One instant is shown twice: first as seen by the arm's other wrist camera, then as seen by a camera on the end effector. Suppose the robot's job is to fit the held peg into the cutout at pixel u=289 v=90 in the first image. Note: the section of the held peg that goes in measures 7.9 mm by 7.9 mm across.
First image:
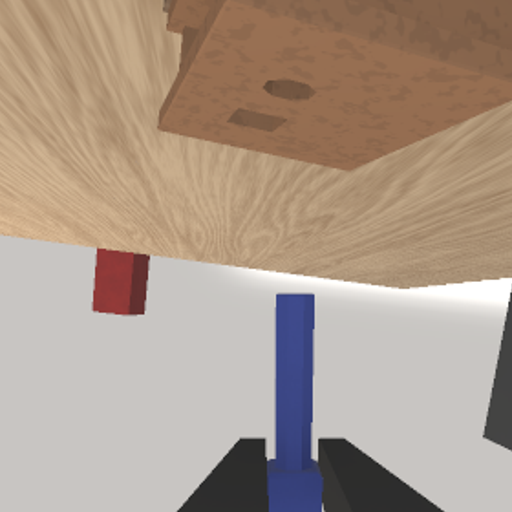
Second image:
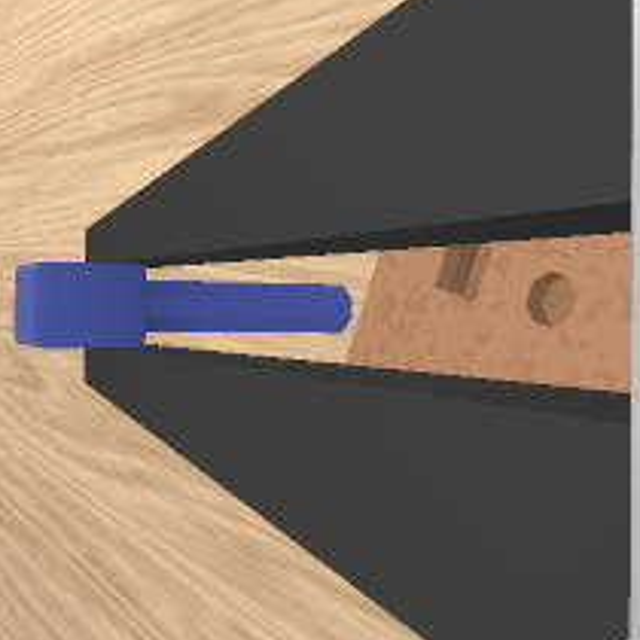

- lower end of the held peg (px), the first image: (294, 293)
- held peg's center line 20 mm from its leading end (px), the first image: (293, 388)
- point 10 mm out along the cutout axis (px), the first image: (281, 149)
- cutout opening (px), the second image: (550, 299)
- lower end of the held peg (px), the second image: (338, 308)
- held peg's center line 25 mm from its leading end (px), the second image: (204, 306)
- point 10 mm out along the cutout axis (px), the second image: (508, 290)
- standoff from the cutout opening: 35 mm
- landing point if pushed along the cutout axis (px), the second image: (490, 334)
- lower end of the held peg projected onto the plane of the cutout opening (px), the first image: (318, 116)
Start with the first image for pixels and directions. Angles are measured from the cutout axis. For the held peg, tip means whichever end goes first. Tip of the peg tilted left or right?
Left
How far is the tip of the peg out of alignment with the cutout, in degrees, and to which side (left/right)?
7 degrees, left
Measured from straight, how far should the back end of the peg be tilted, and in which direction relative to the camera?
3°, toward the camera
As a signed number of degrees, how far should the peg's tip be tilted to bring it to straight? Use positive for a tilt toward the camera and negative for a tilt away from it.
-3°
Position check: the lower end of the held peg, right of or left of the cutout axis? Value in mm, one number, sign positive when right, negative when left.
6
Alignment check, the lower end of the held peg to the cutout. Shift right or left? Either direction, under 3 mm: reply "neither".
left
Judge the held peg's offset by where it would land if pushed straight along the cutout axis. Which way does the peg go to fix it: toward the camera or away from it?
Toward the camera, 12 mm.
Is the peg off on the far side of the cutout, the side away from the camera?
Yes
